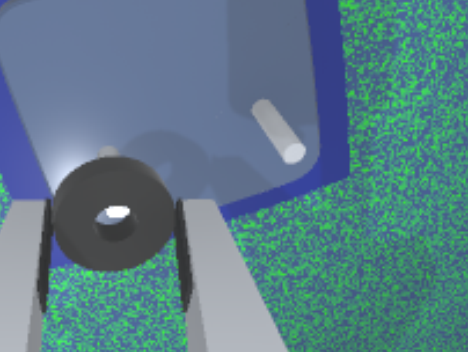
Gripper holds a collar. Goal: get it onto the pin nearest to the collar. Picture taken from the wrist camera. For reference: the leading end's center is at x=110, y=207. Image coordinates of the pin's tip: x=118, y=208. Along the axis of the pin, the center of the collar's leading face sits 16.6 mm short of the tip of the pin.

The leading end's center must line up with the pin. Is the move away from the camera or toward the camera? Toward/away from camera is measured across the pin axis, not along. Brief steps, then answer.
Leading end at x=110, y=207, pin at x=118, y=208
Gap along the axis ≈ 16.6 mm
Pushed straight on, it lands at x=103, y=164
Its miss has a component of 46.7 px toward the camera
Scale that way ≈ 3.13 px/mm
Offset = 46.7 / 3.13 = 14.9 mm
Answer: away
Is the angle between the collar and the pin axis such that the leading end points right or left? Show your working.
Leading end at x=110, y=207
10 mm back along its center line: x=118, y=232
If it were straight, that would be at x=115, y=238
The difference has a component of 3.9 px right
At about 5.05 px/mm, that's 3.9 / 5.05 = 0.8 mm
Its tail end leans asin(0.8 / 10) = 5° that way, so its leading end points left
Answer: left
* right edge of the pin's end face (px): x=130, y=206
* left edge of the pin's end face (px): x=105, y=211
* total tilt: 9°
